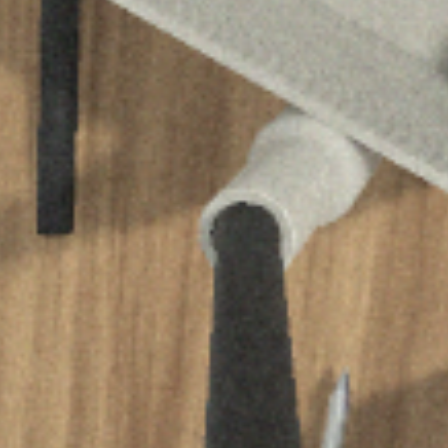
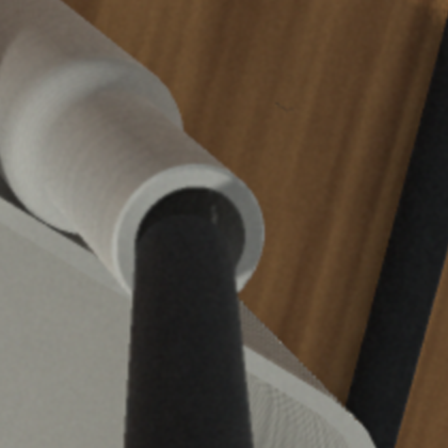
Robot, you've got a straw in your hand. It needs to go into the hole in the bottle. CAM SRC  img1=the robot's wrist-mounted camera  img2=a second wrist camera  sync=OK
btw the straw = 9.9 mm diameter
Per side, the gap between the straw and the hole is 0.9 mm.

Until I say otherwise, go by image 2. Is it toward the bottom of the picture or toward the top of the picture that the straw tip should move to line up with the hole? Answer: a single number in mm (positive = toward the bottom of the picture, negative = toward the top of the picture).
-1.3
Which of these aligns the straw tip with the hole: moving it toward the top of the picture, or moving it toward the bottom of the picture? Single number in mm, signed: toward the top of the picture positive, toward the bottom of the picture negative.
1.3
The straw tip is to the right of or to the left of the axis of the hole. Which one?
left
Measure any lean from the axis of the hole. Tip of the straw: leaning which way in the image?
Right
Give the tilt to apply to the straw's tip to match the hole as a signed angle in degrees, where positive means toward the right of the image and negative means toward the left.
-17°
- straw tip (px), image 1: (248, 233)
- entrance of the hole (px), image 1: (245, 237)
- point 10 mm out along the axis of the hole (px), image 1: (226, 259)
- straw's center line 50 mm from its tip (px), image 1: (251, 370)
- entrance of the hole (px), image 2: (190, 242)
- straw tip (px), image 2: (184, 262)
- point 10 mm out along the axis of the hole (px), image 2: (222, 274)
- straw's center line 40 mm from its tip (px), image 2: (187, 420)
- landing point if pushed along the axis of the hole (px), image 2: (178, 255)
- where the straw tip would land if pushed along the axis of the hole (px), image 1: (251, 229)
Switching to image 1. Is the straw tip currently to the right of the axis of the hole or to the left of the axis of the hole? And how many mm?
right, 1.0 mm
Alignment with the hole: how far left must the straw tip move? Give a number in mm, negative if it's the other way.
1.0
